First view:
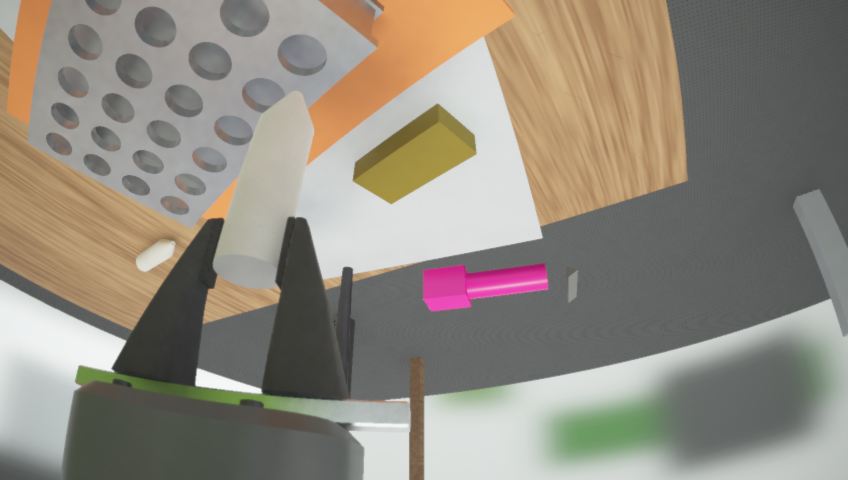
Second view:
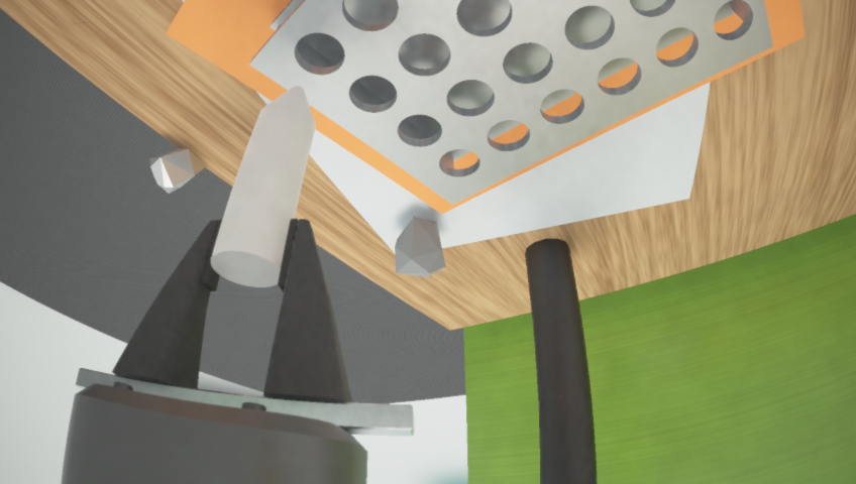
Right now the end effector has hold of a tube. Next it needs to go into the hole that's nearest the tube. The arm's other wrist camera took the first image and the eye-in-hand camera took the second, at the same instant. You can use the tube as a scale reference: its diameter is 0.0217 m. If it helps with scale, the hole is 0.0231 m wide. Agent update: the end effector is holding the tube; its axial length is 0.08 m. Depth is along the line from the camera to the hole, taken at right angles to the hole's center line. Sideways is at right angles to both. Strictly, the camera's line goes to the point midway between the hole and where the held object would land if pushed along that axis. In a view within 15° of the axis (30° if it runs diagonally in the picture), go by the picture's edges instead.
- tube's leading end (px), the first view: (296, 96)
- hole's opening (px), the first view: (302, 55)
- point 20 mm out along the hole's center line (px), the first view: (292, 81)
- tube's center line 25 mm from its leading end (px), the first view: (282, 138)
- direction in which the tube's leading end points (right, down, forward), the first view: [0.00, -0.85, 0.53]
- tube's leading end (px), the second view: (297, 91)
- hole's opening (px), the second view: (319, 54)
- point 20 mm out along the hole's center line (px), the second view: (310, 80)
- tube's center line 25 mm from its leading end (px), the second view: (283, 133)
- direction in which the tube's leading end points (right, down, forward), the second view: [0.00, -0.85, 0.53]
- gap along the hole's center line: 28.5 mm
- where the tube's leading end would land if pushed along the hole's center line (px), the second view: (311, 52)
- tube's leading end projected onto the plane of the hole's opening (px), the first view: (309, 57)
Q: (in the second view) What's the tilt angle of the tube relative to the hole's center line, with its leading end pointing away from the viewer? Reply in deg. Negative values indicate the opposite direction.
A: 0
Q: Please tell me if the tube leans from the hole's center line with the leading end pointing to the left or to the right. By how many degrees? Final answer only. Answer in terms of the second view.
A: 0 deg
